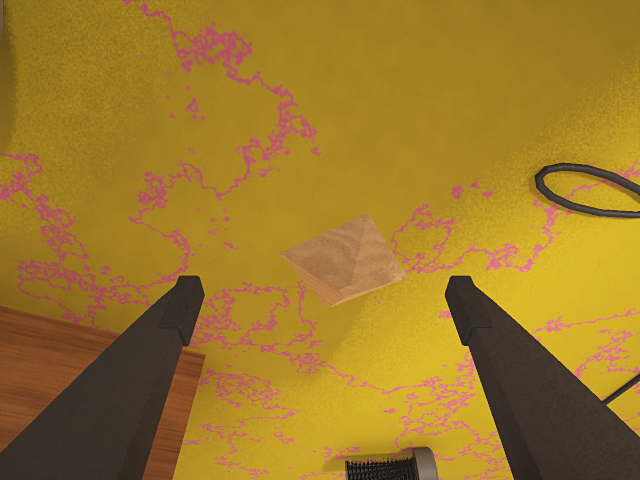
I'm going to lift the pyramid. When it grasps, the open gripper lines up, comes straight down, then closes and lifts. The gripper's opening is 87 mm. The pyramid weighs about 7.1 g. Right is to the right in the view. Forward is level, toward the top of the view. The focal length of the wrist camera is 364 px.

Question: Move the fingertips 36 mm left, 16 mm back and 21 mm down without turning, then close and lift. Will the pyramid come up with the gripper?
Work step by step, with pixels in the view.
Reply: Open fingertips: [139, 275] and [342, 275]
Their height above the table: 11 mm
Way in: a finger hits the pyramid at [343, 290].
Answer: No

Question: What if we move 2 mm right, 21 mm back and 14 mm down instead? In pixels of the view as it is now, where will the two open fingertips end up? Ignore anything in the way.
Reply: [226, 296] and [432, 296]

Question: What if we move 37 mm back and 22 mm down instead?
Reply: [230, 306] and [416, 306]
